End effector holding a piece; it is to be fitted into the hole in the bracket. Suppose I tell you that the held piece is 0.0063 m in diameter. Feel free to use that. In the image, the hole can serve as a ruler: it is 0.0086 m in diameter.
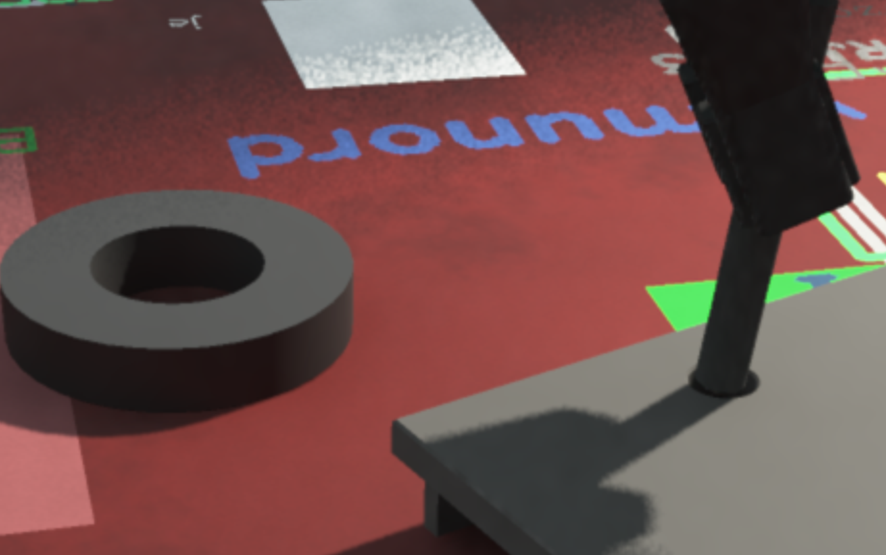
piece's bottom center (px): (719, 383)
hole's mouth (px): (722, 379)
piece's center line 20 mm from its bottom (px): (753, 237)
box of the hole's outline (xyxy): [687, 362, 757, 397]
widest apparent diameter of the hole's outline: 70 px
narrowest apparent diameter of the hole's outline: 34 px
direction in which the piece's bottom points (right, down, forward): [-0.15, 0.84, 0.52]
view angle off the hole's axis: 61 deg
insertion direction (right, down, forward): [-0.04, 0.85, 0.53]
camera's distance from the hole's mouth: 25.6 cm
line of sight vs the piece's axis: 62 deg
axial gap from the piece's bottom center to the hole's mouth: 0.4 mm
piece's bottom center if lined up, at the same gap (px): (722, 376)
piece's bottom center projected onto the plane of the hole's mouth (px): (718, 386)

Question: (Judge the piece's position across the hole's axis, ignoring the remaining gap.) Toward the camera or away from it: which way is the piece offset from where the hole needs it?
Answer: Toward

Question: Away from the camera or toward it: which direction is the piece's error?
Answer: Toward the camera.
